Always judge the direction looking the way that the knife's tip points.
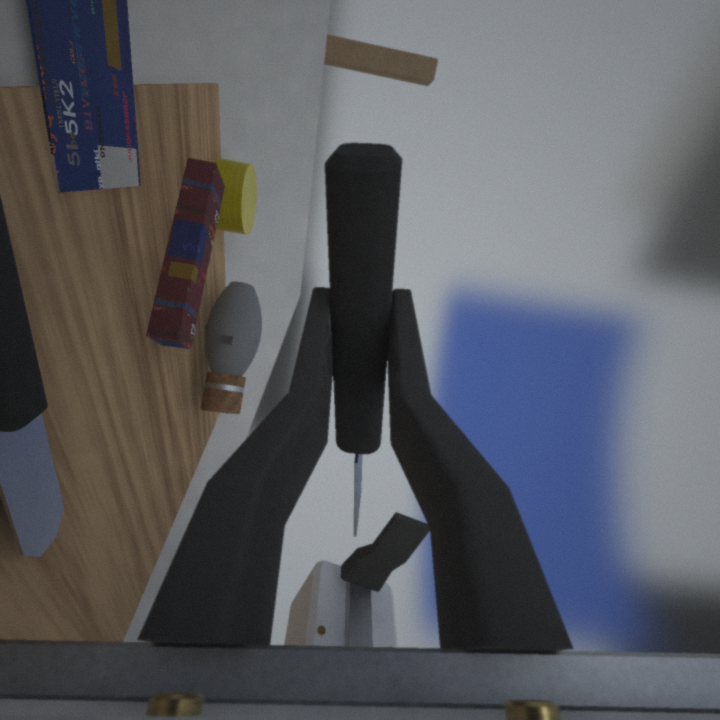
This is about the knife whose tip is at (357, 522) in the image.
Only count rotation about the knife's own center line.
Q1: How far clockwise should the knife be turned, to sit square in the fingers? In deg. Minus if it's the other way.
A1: -5
